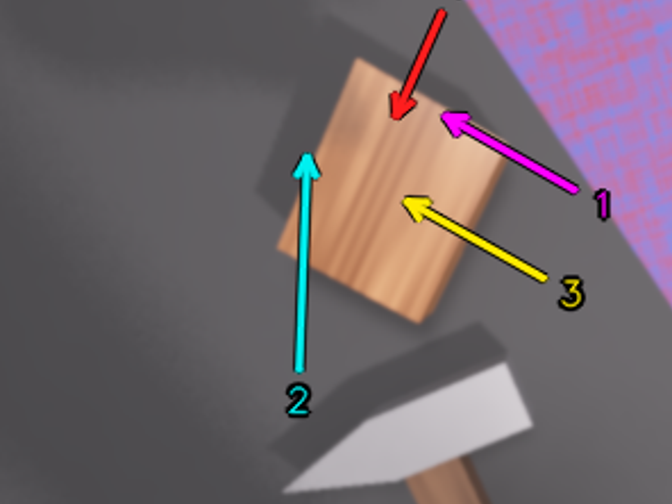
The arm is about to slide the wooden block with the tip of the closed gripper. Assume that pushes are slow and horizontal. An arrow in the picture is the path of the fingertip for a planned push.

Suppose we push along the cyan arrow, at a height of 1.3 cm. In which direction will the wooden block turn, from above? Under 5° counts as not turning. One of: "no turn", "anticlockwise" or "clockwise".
clockwise
